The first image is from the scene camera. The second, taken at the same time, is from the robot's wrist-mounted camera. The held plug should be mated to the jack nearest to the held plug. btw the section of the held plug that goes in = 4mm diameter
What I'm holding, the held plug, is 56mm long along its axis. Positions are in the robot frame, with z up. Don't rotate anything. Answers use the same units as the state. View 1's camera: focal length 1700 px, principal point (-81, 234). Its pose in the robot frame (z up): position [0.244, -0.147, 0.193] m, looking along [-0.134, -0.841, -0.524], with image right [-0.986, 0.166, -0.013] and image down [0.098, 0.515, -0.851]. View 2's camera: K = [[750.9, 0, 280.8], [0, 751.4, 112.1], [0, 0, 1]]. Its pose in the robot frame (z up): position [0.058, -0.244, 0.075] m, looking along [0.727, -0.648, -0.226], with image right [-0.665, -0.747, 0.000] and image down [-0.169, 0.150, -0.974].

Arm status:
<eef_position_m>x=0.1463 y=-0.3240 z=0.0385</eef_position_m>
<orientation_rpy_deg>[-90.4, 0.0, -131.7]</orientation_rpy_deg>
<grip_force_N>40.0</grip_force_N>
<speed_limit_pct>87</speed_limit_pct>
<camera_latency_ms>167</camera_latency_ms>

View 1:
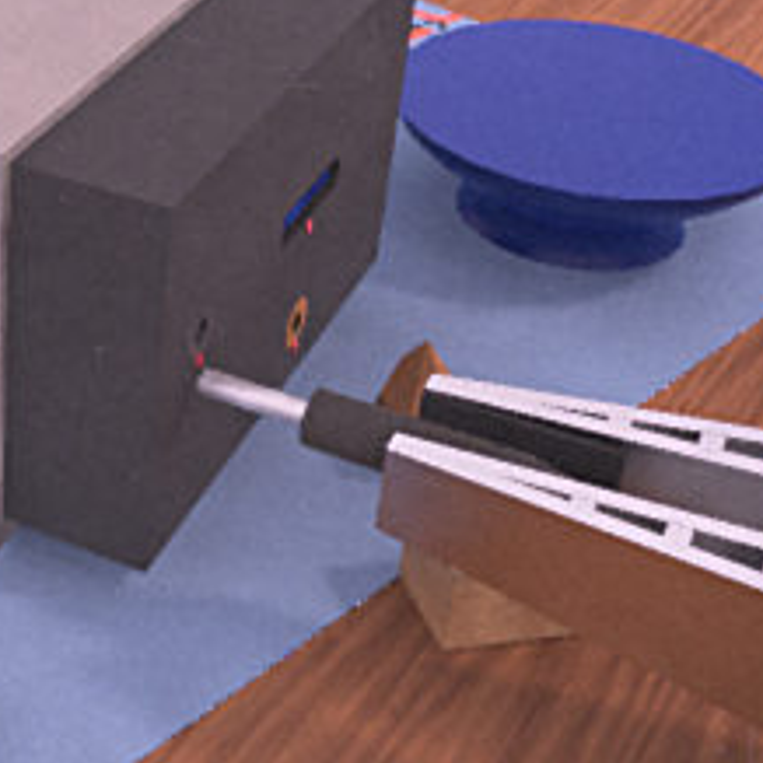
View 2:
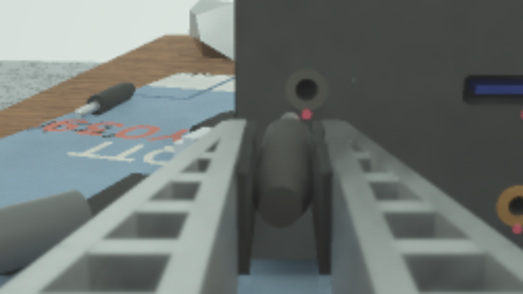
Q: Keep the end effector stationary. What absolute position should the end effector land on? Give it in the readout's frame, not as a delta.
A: x=0.1463 y=-0.3240 z=0.0385
